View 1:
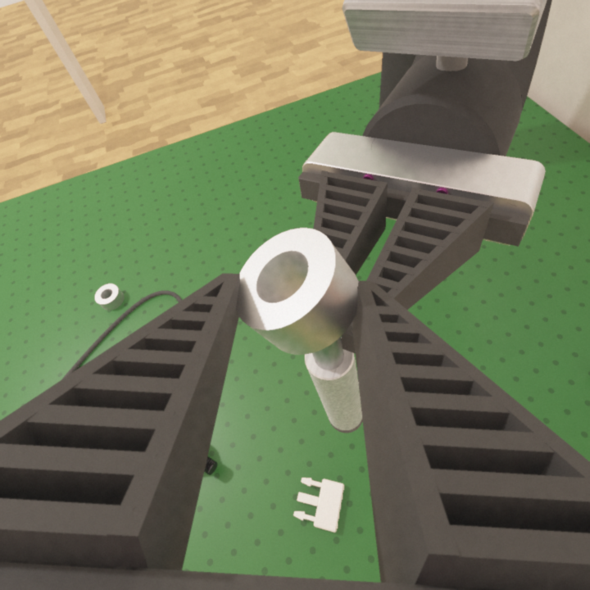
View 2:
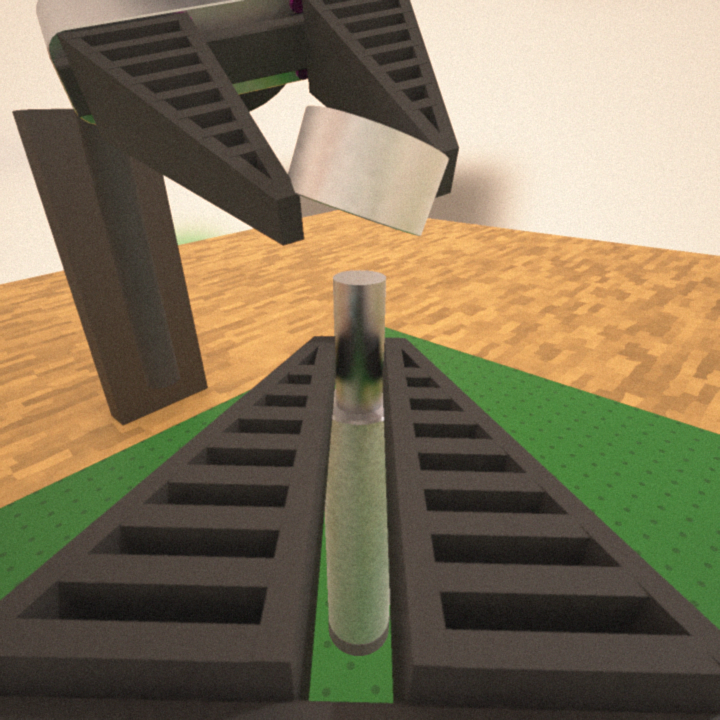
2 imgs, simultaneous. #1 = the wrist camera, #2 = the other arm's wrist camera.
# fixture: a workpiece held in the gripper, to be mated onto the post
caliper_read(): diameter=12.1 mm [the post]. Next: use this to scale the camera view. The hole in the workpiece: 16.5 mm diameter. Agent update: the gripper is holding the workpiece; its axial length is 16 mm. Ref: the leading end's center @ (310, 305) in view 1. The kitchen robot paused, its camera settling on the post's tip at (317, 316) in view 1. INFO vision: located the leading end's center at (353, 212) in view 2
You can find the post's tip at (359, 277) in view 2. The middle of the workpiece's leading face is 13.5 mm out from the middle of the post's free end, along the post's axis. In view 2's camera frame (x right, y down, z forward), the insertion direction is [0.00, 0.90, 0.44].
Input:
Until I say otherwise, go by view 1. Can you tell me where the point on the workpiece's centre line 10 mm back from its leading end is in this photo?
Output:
(293, 288)
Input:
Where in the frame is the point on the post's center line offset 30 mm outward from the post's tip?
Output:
(302, 261)
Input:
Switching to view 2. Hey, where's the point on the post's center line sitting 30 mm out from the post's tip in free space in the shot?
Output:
(359, 130)
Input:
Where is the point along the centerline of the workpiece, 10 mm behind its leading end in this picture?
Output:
(367, 166)
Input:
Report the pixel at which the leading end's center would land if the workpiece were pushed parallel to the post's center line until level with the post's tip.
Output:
(353, 273)
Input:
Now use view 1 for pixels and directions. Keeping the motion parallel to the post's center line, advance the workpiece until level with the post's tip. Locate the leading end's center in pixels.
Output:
(317, 326)
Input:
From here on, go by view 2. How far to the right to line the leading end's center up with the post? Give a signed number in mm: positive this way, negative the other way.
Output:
1.4
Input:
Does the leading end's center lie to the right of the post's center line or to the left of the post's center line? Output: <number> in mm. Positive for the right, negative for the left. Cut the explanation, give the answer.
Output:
-1.4
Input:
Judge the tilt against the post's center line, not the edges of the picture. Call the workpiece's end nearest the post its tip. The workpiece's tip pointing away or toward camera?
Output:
toward
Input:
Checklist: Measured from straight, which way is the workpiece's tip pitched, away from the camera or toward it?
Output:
The tip is pitched 7° toward the camera.
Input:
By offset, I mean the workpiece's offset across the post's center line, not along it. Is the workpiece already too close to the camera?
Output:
No
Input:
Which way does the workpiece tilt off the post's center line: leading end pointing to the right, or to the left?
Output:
left
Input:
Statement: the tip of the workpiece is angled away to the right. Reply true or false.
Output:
false
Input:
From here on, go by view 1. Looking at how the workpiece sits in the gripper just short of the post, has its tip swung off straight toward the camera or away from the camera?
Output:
Its tip has swung 7° toward the camera.
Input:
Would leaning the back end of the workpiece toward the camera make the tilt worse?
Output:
No
